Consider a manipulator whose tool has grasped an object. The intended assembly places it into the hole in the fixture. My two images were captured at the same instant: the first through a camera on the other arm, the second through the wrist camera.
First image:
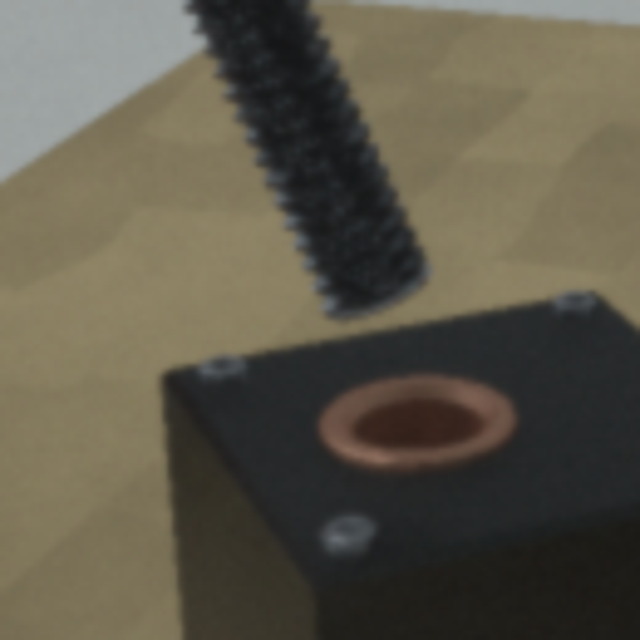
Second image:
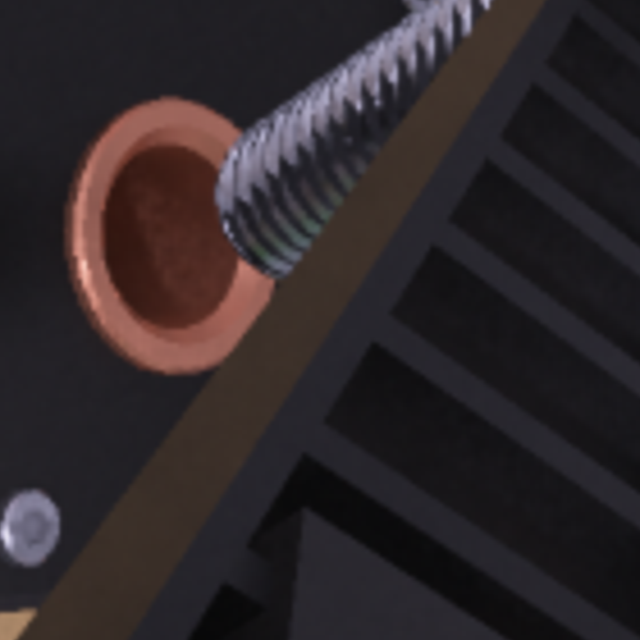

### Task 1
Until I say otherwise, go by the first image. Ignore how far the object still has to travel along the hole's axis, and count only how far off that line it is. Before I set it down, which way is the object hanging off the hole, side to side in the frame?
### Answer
Left
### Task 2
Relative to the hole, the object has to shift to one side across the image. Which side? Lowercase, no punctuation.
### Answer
right
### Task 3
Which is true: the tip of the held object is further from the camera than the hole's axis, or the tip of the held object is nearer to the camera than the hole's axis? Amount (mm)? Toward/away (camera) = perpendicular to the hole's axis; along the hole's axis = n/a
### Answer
Nearer, 1 mm
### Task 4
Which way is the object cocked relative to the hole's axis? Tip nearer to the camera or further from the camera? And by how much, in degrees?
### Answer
Nearer, 4°
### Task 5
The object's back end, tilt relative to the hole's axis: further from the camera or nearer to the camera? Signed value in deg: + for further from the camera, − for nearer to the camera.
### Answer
+4
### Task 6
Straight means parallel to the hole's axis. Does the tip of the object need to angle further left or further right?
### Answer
Further left
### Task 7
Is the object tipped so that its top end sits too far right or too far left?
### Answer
left
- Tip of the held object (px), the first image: (380, 295)
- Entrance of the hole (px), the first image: (418, 416)
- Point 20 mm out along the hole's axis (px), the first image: (410, 234)
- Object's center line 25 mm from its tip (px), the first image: (277, 67)
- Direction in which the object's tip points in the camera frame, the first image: [0.35, 0.87, 0.35]
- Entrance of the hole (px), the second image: (184, 234)
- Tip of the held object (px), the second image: (289, 205)
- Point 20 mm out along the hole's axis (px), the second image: (387, 204)
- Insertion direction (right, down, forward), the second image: [-0.82, 0.18, 0.54]
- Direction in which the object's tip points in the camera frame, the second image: [-0.58, 0.39, 0.71]
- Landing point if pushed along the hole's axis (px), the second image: (151, 225)
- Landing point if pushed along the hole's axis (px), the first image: (386, 420)
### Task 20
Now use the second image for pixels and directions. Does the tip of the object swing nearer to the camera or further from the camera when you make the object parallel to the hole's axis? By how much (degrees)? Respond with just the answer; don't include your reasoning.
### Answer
Nearer, 17°
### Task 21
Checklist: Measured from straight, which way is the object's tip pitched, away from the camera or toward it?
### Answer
The tip is pitched 17° away from the camera.
